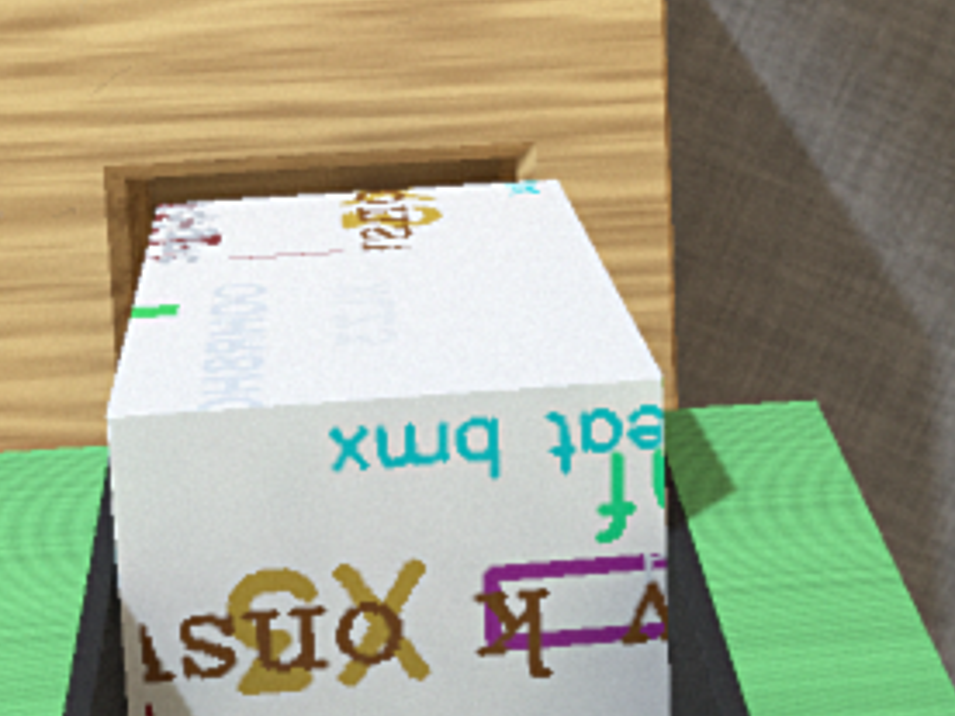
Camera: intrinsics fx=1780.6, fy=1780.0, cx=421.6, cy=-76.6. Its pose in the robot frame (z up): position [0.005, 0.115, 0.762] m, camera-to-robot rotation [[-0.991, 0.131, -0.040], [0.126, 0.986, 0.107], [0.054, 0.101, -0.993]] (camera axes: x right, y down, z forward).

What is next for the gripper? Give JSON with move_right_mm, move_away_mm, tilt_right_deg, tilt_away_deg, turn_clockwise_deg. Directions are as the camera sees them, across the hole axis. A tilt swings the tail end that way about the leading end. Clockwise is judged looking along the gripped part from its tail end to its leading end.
{"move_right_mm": -3.7, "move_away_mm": 3.3, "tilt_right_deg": -1, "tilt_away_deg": -2, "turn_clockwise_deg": 0}
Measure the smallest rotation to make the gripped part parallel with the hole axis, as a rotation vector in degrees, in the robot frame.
[2, 1, 0]
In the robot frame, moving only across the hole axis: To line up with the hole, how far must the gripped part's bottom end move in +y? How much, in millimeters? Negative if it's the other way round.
2.9
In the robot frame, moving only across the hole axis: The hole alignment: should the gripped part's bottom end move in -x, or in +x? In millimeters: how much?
+x, 4.0 mm
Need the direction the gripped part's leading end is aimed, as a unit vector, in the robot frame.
[0.02, -0.04, -1.00]
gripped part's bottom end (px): [368, 382]
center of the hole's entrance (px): [331, 363]
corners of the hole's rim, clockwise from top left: [123, 183], [519, 160], [534, 538], [147, 564]
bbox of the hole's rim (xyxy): [123, 160, 534, 564]
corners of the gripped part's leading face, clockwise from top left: [158, 204], [556, 179], [569, 551], [183, 581]
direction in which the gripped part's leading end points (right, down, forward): [-0.07, -0.13, 0.99]
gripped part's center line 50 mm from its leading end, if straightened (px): [385, 628]
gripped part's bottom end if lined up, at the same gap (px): [332, 415]
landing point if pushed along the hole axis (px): [365, 332]
